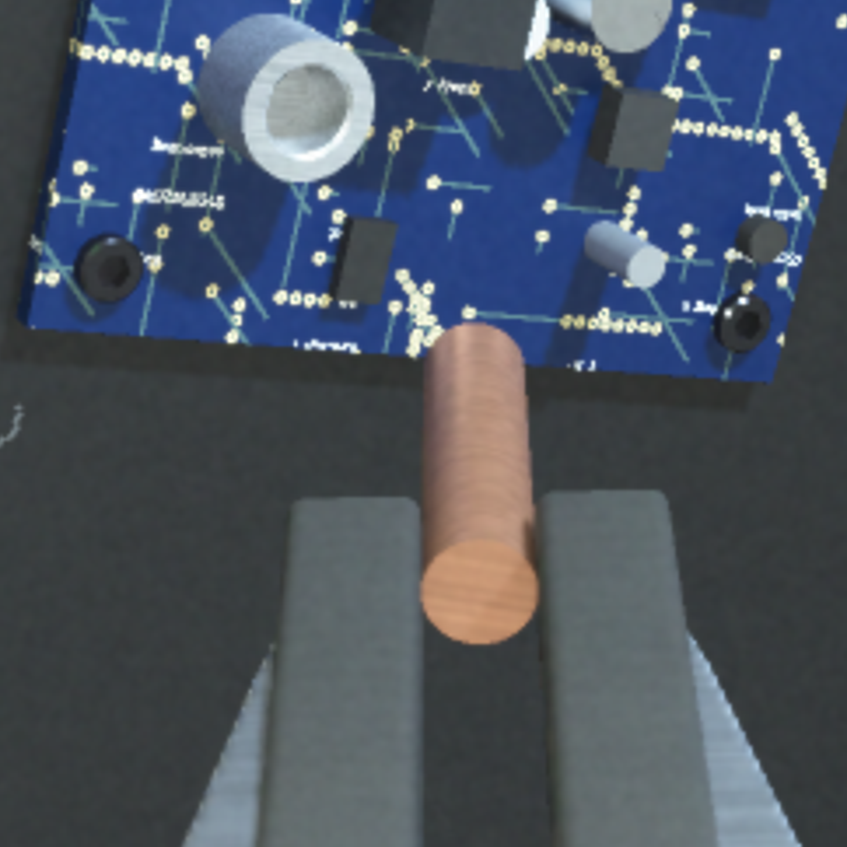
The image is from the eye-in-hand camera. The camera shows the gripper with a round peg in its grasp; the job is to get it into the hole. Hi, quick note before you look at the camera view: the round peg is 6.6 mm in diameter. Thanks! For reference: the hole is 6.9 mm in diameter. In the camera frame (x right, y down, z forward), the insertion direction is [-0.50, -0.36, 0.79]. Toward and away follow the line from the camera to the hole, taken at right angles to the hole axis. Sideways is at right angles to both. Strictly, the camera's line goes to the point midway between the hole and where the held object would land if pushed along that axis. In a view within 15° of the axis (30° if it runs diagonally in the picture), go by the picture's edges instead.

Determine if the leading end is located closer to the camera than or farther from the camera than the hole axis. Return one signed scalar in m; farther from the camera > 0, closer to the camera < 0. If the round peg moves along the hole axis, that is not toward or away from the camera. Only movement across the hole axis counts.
-0.0043
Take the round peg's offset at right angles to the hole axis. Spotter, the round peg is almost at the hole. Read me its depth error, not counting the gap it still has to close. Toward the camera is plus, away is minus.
+4.3 mm
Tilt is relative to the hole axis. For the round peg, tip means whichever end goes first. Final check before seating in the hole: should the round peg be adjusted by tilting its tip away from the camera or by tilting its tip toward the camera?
It should be adjusted by tilting its tip 23° toward the camera.
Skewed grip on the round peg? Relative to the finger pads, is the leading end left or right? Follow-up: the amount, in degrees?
0 degrees
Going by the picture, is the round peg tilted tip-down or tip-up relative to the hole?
tip-up
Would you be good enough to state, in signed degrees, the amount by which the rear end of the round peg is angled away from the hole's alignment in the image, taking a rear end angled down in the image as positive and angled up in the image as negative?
+18°
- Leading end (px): [473, 370]
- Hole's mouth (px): [309, 111]
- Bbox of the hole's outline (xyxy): [268, 67, 349, 155]
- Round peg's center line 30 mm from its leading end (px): [479, 575]
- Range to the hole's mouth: 25.4 cm
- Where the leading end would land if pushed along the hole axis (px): [203, 187]
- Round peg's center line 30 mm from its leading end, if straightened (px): [726, 540]
